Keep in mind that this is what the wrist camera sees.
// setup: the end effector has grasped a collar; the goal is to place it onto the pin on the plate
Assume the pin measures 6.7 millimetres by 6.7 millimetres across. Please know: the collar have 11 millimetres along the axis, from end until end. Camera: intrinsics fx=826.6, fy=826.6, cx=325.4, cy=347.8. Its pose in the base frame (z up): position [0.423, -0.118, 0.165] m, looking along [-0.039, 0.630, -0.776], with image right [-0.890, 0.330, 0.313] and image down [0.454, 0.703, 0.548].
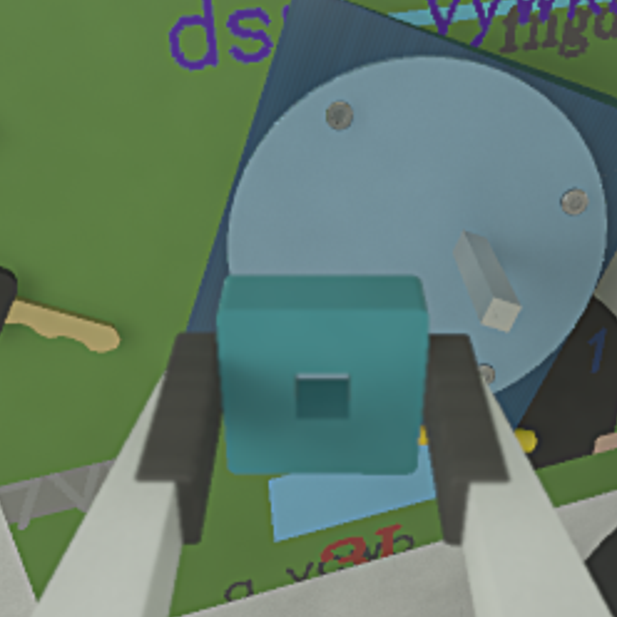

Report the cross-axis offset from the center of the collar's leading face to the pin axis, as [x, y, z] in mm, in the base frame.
[-29.3, 26.7, 13.3]
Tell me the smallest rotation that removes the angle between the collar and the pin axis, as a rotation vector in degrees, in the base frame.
[3, -2, -1]
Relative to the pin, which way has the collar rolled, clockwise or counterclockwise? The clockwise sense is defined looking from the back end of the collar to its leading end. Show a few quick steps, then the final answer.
Across its leading end, its midline runs from [229, 357] to [416, 357]
Matched to the pin, that would run from [233, 330] to [408, 383]
So it's rolled about 20° counterclockwise
Answer: counterclockwise
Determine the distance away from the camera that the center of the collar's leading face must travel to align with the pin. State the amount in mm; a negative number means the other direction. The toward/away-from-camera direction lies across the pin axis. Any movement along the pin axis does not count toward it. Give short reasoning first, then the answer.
Leading end at [322, 357], pin at [501, 315]
Gap along the axis ≈ 44.8 mm
Pushed straight on, it lands at [320, 251]
Its miss has a component of 107.8 px towards the camera
Scale that way ≈ 4.28 px/mm
Offset = 107.8 / 4.28 = 25.2 mm
Answer: 25.2
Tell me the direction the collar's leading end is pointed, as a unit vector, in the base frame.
[-0.27, 0.16, -0.95]
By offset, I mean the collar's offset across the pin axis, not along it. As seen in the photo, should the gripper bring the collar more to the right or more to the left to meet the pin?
It should bring it more to the right.
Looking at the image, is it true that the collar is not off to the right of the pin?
Yes
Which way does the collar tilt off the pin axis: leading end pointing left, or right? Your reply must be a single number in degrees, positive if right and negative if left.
2
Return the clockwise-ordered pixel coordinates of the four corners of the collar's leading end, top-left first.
[223, 273], [422, 274], [410, 431], [234, 431]
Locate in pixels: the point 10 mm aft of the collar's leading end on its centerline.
[322, 393]
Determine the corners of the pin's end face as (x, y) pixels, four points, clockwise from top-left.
[493, 297], [521, 306], [508, 332], [480, 323]
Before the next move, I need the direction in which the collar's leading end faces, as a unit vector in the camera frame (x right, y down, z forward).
[0.00, -0.53, 0.85]
